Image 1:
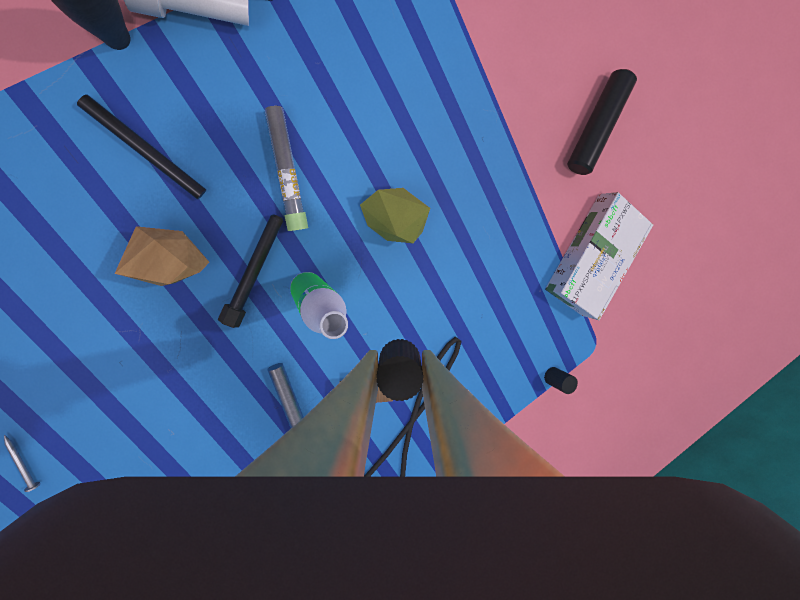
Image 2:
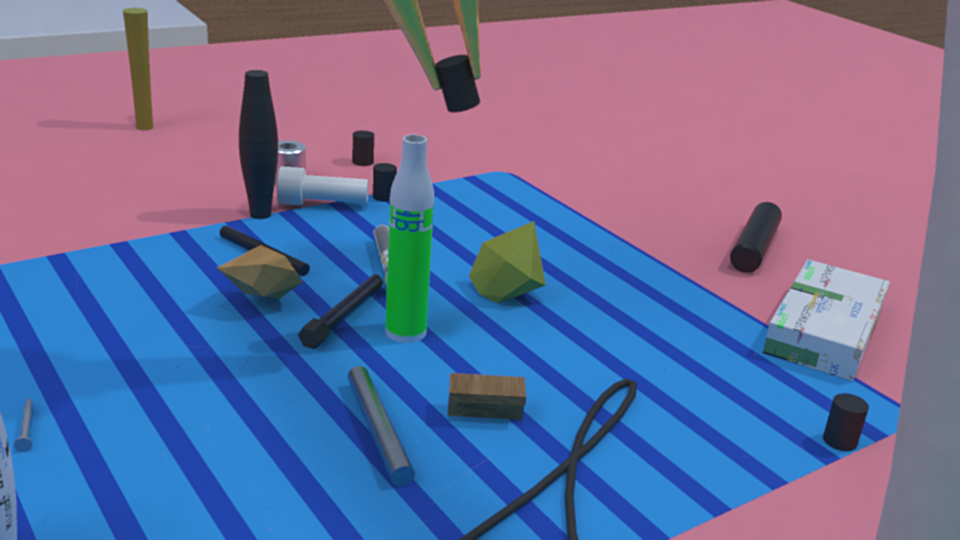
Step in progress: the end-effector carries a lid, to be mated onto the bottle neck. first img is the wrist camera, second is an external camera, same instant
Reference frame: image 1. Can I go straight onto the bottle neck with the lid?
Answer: No. Swing the lid's rear end 19° right, pivoting on its leading end. Move the lid 23.4 mm left and 10.9 mm up in the image. Then push it straight on.
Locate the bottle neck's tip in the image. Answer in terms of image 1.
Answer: (334, 325)
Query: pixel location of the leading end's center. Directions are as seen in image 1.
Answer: (399, 358)
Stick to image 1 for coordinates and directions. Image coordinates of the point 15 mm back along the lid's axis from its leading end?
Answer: (399, 370)
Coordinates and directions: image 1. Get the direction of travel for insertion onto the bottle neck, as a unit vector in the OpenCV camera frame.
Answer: [-0.32, -0.17, 0.93]
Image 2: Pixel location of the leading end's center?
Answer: (464, 105)
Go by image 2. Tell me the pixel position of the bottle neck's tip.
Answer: (414, 138)
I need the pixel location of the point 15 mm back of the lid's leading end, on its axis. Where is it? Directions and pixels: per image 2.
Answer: (456, 77)
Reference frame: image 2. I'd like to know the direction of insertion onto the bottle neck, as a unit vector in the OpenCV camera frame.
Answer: [-0.07, 0.88, 0.47]
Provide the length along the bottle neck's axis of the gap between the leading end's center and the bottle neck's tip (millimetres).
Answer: 22.5
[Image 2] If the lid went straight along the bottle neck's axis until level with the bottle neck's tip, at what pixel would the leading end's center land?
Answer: (461, 148)
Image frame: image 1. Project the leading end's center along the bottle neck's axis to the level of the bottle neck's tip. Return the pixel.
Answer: (384, 343)
